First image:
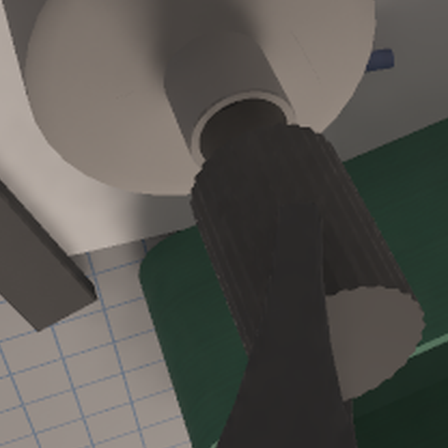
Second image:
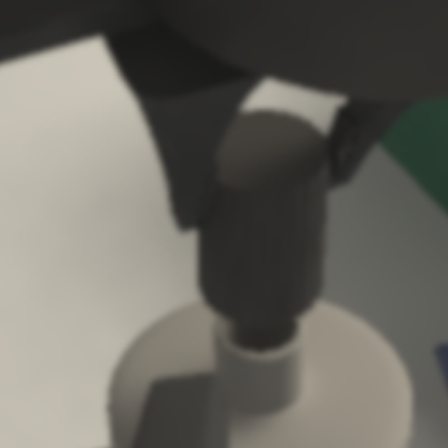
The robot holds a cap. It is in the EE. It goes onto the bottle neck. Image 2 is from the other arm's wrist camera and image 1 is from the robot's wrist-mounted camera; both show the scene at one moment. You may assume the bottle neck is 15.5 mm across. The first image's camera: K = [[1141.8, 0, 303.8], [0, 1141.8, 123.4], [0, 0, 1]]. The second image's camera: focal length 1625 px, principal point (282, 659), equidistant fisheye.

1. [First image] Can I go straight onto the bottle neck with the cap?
Yes. It's lined up and straight, so guide it straight on.
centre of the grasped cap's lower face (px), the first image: (265, 184)
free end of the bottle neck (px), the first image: (243, 135)
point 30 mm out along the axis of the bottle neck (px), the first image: (318, 294)
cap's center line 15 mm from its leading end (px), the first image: (303, 265)
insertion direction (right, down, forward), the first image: [-0.33, -0.62, 0.72]
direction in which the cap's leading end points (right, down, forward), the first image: [-0.33, -0.62, 0.71]
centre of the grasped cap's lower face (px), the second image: (260, 283)
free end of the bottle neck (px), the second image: (260, 325)
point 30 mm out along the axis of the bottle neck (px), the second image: (261, 190)
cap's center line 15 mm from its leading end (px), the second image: (261, 214)
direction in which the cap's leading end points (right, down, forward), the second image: [-0.02, 0.54, 0.84]
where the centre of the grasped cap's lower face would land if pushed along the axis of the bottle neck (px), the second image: (260, 326)
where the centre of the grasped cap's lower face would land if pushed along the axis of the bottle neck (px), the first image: (242, 135)
